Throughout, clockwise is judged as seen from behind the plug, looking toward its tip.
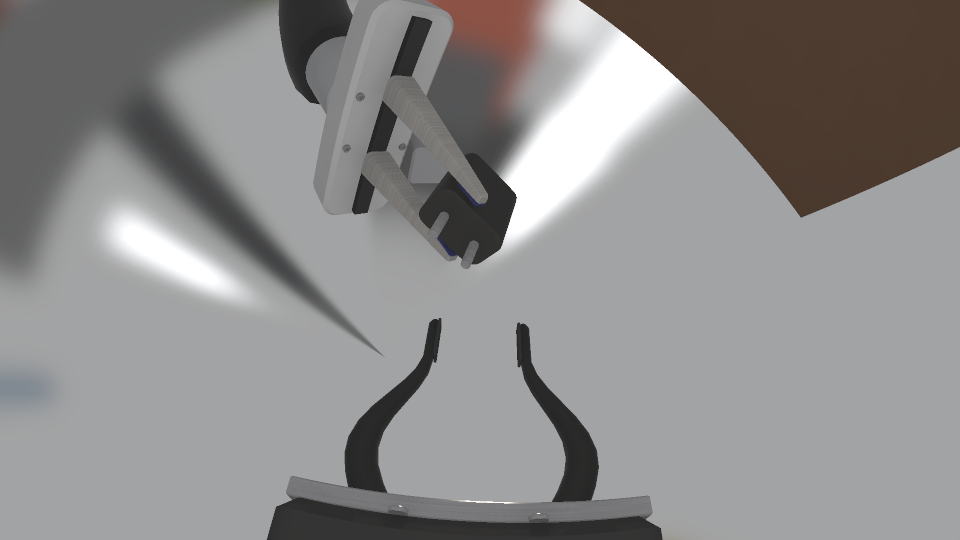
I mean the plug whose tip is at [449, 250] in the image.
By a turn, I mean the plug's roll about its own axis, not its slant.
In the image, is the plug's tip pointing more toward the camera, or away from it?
toward

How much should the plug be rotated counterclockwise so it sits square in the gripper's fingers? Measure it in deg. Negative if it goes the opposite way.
-21
